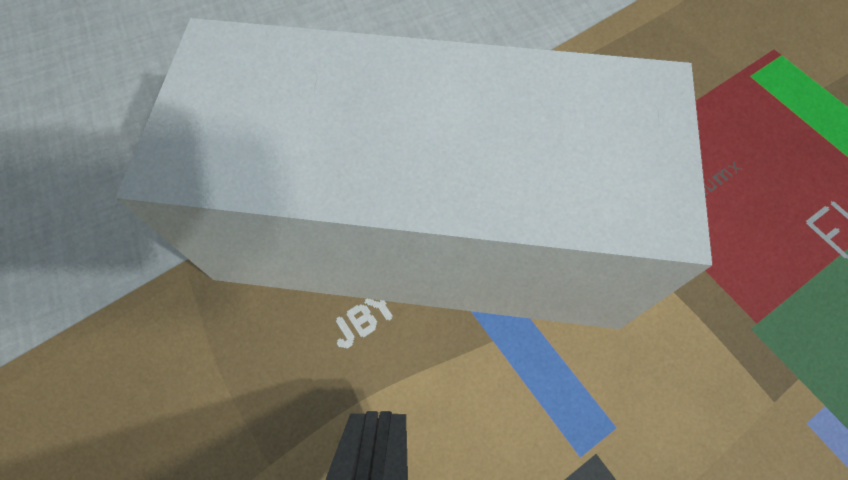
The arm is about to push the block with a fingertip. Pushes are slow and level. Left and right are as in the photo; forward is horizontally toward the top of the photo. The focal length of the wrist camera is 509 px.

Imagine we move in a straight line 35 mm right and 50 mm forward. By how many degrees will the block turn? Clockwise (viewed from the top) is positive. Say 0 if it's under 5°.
-28

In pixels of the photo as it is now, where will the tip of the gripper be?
(534, 207)

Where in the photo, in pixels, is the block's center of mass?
(421, 185)

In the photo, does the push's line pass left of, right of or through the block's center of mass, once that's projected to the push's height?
Right of it
